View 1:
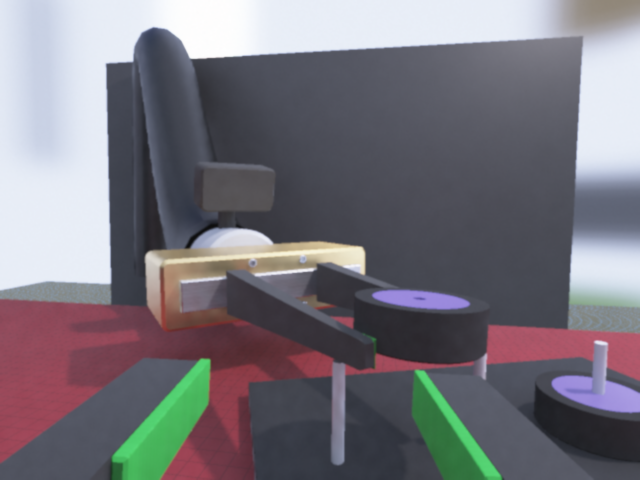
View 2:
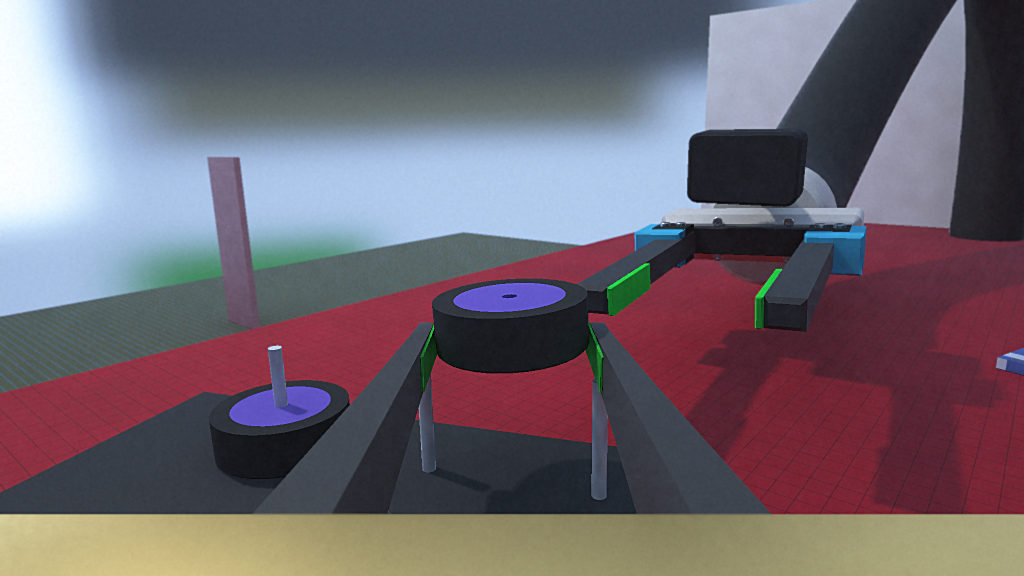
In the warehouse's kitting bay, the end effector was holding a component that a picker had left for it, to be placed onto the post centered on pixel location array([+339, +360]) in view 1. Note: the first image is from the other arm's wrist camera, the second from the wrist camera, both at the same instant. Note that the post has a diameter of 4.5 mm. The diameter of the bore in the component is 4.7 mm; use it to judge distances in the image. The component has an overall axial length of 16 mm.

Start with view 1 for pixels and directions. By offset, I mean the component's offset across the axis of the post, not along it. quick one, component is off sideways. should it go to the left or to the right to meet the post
to the left

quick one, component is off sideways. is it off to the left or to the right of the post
to the right

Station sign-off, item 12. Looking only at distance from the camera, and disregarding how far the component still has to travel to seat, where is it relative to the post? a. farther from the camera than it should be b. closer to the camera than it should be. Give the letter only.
a

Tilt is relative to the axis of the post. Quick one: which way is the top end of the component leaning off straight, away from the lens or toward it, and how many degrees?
Away from the lens, 2°

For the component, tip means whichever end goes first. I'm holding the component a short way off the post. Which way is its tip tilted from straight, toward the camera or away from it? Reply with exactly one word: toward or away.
toward

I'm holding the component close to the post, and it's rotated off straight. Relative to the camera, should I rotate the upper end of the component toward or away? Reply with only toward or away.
toward

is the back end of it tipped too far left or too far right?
right

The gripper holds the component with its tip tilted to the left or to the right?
The tip is tilted to the left.

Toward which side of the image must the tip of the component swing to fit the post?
Right
